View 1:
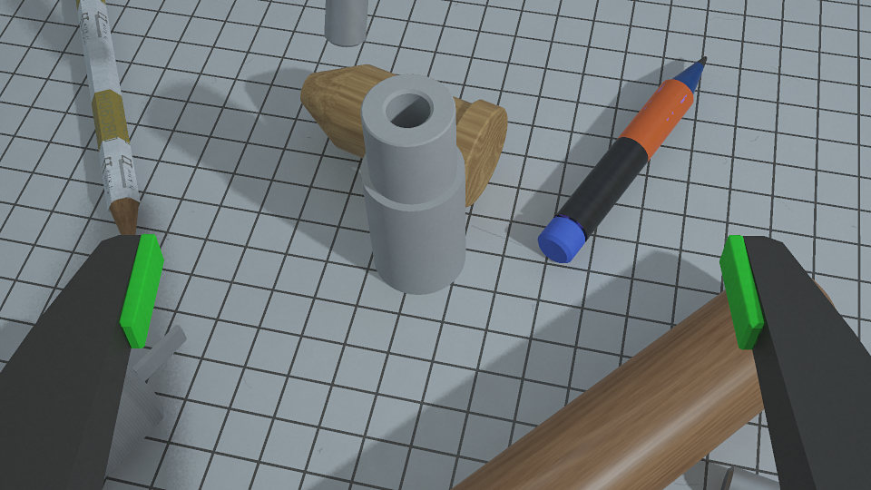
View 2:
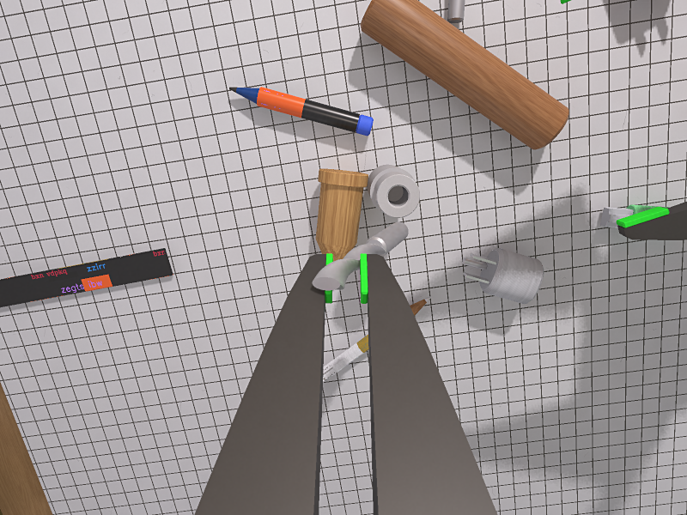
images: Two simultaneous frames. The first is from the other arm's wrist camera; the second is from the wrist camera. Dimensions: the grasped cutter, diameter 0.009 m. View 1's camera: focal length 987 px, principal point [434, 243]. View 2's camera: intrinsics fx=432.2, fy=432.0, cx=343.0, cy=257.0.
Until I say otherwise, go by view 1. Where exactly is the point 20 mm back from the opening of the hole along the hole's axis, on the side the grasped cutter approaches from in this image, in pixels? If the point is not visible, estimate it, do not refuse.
[402, 45]

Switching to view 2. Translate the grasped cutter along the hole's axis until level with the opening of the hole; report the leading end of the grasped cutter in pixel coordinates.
[395, 224]

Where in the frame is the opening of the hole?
[398, 196]

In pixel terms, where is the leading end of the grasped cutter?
[399, 231]

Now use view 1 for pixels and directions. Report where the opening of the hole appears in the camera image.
[408, 108]

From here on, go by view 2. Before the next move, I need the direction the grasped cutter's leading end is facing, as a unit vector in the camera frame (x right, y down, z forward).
[0.37, -0.23, 0.90]

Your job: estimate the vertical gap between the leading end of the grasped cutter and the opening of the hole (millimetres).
15.8

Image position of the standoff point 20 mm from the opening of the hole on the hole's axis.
[403, 201]

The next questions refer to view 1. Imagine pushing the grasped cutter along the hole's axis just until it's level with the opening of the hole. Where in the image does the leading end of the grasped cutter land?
[352, 89]

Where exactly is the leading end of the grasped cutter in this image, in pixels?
[344, 39]

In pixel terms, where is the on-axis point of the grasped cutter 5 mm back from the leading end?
[346, 18]

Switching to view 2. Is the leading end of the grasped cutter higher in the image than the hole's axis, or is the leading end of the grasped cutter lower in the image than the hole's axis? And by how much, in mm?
14.2 mm lower

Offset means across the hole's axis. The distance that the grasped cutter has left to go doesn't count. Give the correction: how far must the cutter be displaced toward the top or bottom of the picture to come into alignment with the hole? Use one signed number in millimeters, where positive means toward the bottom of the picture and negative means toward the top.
-14.2 mm

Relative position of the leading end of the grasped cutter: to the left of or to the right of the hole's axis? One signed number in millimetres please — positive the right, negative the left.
-0.9

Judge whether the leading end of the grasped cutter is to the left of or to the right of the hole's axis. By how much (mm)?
0.9 mm left

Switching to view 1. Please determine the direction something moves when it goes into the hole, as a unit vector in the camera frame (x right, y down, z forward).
[0.03, 0.54, 0.84]

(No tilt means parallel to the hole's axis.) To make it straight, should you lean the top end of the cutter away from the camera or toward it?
toward

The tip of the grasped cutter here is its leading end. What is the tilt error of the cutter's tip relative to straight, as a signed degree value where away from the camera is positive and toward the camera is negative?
-19°
